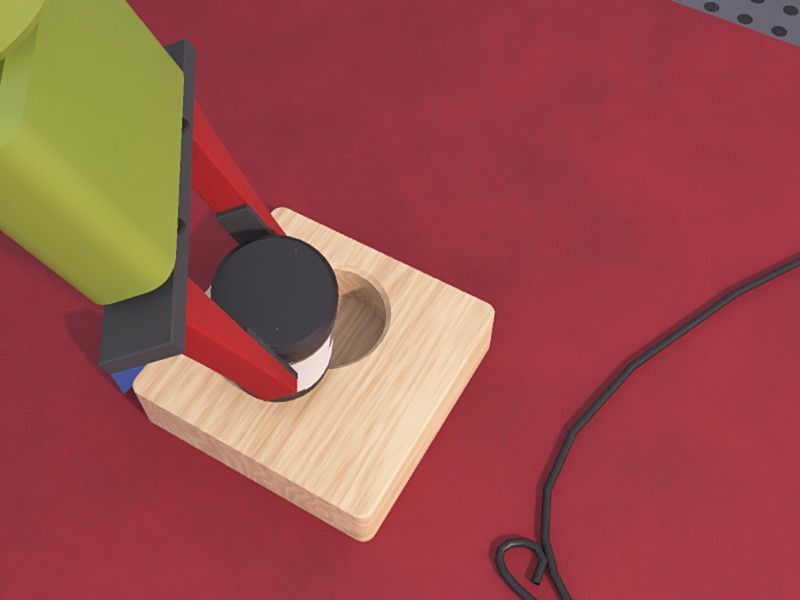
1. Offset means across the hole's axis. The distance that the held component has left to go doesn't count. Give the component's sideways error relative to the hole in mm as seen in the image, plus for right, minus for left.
-21 mm
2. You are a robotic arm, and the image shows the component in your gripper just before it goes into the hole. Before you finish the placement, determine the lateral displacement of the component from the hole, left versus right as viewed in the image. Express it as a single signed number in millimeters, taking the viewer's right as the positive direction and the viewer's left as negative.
-21 mm
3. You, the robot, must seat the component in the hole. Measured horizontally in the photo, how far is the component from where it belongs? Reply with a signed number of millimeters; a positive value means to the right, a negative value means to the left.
-21 mm
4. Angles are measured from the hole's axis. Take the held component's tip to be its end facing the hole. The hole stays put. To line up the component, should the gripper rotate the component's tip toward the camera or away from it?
Rotate the tip 14.5° toward the camera.
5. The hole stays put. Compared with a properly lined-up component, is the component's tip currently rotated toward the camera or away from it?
The tip is rotated 14.5° away from the camera.
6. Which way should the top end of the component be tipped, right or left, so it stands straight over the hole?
It should be tipped left.
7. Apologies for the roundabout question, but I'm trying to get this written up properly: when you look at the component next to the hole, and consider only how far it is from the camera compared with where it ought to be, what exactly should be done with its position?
Move it farther from the camera
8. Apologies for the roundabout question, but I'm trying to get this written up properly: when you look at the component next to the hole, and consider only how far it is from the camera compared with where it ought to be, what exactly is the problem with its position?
It's too close to the camera
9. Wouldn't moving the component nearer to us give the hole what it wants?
No
